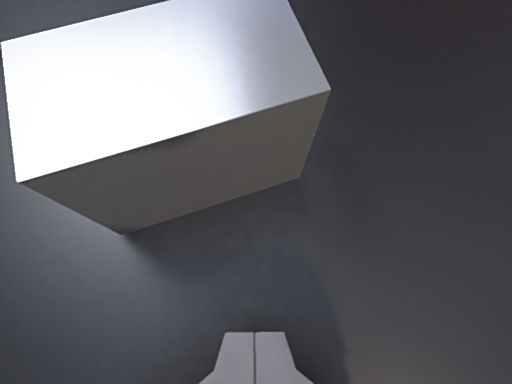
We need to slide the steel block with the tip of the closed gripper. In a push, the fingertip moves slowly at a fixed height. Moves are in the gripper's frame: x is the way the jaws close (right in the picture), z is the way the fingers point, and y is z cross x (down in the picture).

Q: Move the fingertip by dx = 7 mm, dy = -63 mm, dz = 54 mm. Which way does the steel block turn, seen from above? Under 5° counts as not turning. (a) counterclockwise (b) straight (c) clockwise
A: a
